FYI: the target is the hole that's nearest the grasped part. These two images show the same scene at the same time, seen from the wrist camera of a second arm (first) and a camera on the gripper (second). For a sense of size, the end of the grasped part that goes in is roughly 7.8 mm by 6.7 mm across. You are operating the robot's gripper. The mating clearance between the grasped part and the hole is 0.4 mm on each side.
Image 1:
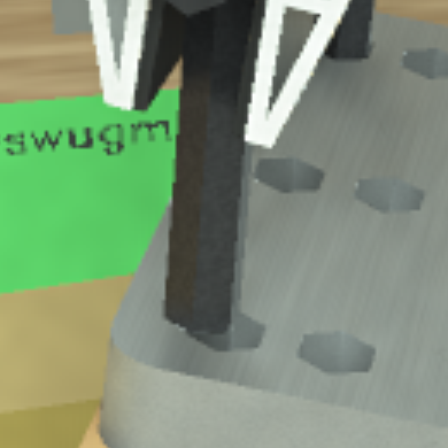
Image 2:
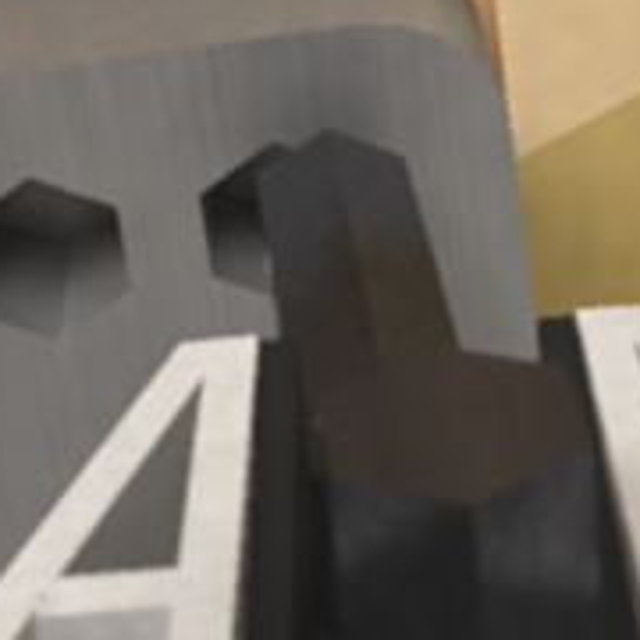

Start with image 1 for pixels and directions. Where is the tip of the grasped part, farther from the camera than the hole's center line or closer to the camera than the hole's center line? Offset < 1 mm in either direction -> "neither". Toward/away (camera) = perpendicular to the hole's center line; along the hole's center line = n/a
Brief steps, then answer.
Image 1: tip at [201, 318], hole at [226, 330]
Image 2: tip at [333, 200], hole at [285, 224]
Let g be the gap along the axis, d the offset away from image 1's camera, and s the offset to the right in image 1
s ≈ -2.6 mm
In image 1 it looks 0.8 mm out along the axis: 0.86 g + 0.51 d = 0.8
In image 2 it looks -0.9 mm out along the axis: 0.46 g + 0.87 d + 0.19 s = -0.9
Solving: g = 1.8 mm, d = -1.4 mm
Answer: closer
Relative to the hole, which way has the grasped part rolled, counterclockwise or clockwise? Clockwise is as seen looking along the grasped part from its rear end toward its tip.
clockwise
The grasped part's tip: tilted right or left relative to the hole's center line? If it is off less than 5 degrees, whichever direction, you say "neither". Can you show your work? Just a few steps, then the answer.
Tip at [201, 318]
30 mm back along its center line: [222, 42]
If it were straight, that would be at [237, 45]
The difference has a component of 15.2 px left
At about 10.5 px/mm, that's 15.2 / 10.5 = 1.4 mm
Its rear end leans asin(1.4 / 30) = 3° that way, so its tip points right
Answer: neither
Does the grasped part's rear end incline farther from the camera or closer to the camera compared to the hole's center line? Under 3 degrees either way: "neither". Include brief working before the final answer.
If it were straight, the grasped part would be seen about 59° from end-on
It's seen about 60° from end-on
Its rear end leans 60 - 59 = 1° farther from the camera, so its tip points closer to the camera
Answer: neither
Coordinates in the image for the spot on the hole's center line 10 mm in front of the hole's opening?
[238, 241]
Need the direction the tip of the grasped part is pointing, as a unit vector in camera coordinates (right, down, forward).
[-0.09, 0.94, 0.34]
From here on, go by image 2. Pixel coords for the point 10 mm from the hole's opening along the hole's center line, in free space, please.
[292, 334]
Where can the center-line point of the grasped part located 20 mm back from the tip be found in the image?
[385, 439]
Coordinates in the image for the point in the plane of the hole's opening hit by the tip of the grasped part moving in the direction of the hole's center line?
[331, 182]
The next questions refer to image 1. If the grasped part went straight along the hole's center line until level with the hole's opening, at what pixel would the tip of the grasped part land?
[199, 334]
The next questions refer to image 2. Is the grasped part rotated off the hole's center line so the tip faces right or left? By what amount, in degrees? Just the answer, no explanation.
3 degrees left
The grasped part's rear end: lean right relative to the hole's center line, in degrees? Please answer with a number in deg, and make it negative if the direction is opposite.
3
